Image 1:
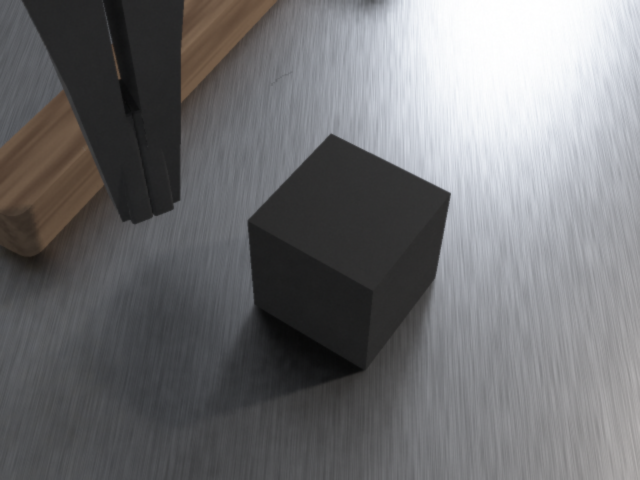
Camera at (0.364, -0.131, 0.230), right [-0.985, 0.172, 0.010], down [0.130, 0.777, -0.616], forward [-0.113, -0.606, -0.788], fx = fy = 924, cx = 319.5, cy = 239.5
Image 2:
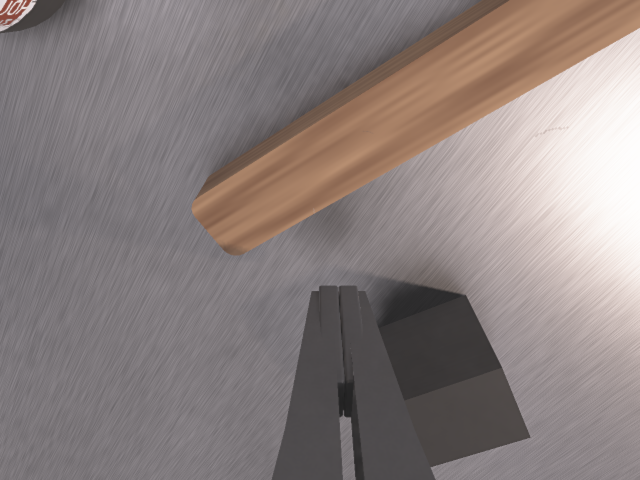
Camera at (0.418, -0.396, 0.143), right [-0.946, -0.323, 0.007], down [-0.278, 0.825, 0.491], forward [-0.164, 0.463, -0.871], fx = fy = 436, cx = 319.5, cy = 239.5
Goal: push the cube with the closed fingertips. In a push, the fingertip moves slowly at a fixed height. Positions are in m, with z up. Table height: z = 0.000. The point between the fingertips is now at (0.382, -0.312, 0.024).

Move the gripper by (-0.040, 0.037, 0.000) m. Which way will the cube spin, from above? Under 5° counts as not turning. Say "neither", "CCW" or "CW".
CCW
